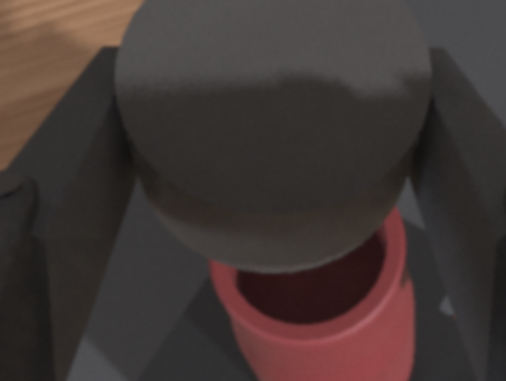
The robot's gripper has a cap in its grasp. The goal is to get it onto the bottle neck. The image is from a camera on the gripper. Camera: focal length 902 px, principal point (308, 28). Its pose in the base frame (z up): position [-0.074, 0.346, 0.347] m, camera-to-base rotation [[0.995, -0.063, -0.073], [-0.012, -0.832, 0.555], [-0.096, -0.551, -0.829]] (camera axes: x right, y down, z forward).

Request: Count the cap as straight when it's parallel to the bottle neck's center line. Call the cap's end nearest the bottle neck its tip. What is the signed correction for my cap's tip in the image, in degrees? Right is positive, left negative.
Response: 7°
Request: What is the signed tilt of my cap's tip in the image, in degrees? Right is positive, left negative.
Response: -7°
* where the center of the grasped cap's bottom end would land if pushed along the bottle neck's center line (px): (300, 233)
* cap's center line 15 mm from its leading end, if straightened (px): (259, 88)
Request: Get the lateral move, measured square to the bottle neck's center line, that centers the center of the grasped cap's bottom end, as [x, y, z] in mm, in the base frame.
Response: [0.9, -1.8, 0.0]
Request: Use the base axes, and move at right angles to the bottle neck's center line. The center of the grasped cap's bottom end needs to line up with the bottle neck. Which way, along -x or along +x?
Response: +x
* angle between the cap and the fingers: 50 degrees
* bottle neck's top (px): (305, 242)
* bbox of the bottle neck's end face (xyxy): [211, 156, 400, 339]
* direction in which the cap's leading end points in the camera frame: [-0.03, 0.56, 0.83]
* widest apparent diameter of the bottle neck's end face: 191 px
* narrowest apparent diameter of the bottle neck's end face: 181 px
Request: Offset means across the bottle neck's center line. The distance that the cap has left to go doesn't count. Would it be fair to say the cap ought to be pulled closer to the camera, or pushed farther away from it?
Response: pulled
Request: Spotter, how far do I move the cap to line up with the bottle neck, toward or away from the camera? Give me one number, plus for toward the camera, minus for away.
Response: +2.0 mm
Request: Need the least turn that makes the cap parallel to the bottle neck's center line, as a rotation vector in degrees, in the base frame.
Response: [0, -7, 0]
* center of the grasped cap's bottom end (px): (274, 138)
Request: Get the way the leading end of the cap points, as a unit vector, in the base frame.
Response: [-0.13, 0.00, -0.99]
